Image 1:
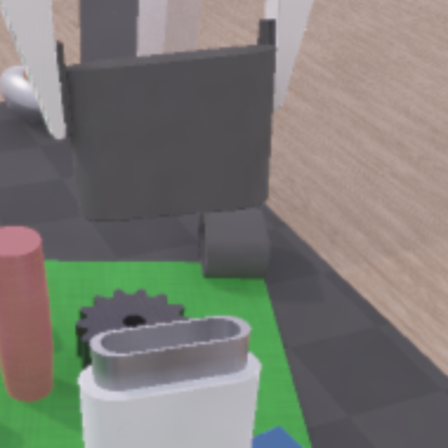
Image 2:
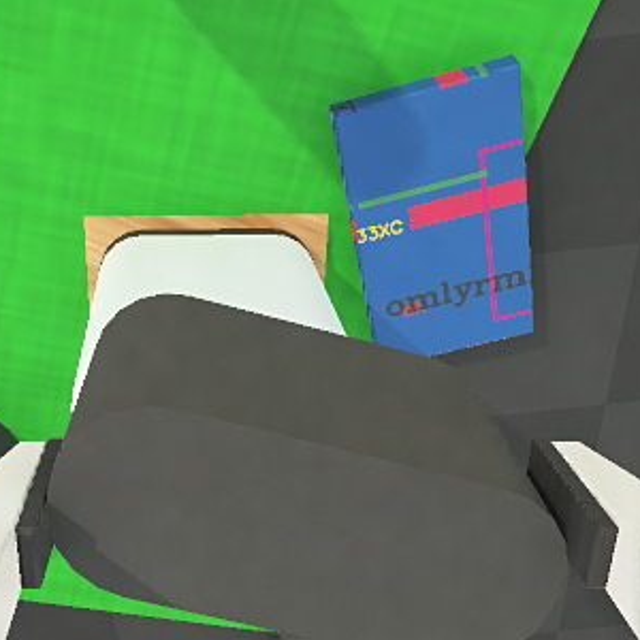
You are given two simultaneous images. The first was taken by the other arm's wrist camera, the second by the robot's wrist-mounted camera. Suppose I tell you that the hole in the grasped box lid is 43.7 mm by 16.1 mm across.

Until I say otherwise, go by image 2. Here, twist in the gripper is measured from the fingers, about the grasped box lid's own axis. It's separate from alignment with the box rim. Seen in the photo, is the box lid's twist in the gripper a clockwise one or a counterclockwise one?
It's a clockwise twist.

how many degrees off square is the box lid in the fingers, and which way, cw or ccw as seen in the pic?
14.8° cw

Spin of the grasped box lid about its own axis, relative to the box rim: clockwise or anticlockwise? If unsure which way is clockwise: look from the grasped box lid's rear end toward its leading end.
Clockwise

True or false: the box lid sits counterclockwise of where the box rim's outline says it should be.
False.

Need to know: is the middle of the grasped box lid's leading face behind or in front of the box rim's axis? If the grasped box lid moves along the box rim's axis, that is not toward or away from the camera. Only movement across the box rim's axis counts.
In front

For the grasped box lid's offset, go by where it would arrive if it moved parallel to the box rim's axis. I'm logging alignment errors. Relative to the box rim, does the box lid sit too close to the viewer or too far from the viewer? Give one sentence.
It sits too close to the viewer.

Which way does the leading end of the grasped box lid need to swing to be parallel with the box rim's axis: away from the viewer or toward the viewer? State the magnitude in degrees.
1.8 degrees toward

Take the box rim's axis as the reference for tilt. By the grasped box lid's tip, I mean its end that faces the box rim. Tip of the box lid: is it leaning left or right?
Right.

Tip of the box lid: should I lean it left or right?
Left.
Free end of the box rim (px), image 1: (171, 335)
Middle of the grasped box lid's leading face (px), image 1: (172, 204)
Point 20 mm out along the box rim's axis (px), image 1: (173, 256)
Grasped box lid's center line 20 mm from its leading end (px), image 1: (169, 114)
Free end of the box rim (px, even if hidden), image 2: (225, 440)
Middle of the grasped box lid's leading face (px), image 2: (287, 402)
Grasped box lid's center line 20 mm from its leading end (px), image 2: (300, 485)
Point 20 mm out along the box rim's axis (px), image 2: (233, 509)
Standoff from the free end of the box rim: 26 mm
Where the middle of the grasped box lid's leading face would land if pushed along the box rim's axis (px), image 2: (267, 324)
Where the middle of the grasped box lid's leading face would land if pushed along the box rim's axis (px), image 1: (170, 303)
